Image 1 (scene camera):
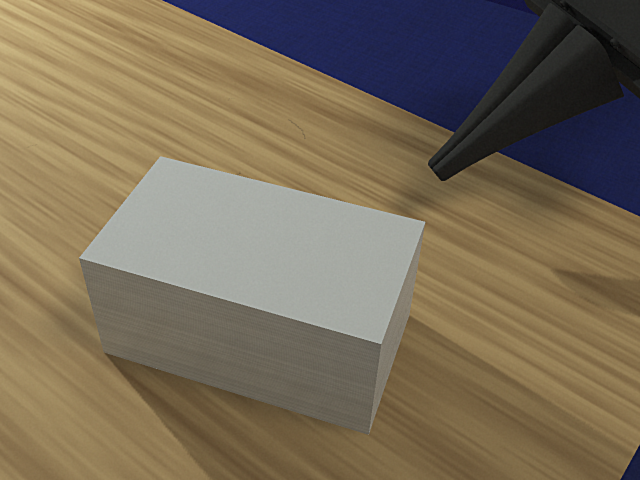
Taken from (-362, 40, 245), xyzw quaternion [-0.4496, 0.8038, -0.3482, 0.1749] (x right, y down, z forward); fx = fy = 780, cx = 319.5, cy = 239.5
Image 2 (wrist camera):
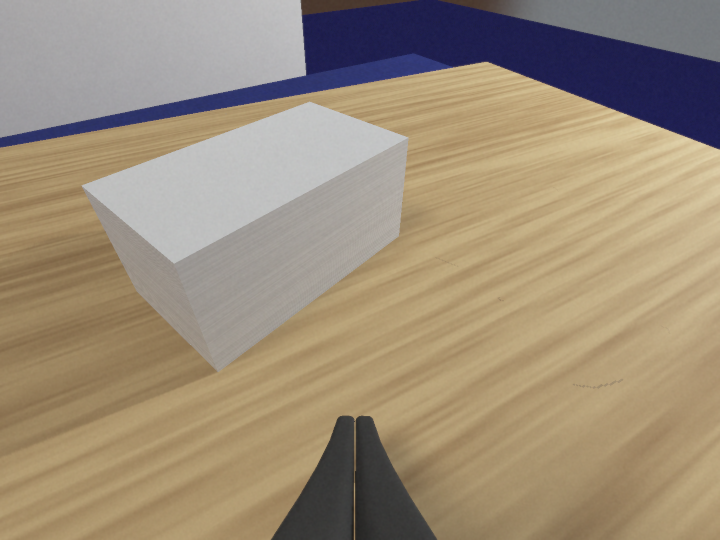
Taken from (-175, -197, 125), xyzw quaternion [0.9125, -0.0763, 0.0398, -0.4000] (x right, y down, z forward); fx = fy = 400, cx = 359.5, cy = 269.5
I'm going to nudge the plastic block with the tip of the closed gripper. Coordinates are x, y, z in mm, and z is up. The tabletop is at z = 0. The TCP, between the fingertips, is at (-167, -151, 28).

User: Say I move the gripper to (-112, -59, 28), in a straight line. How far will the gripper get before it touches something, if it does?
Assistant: All the way
